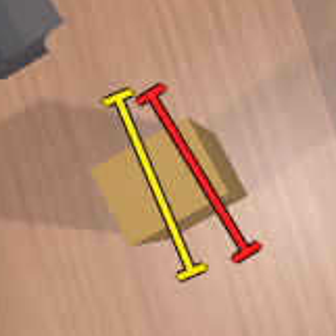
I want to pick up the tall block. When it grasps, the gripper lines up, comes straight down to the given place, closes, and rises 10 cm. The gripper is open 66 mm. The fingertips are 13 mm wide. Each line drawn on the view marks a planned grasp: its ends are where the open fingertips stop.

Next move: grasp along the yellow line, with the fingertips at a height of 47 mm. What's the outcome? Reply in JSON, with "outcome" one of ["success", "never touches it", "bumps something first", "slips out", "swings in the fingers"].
{"outcome": "success"}
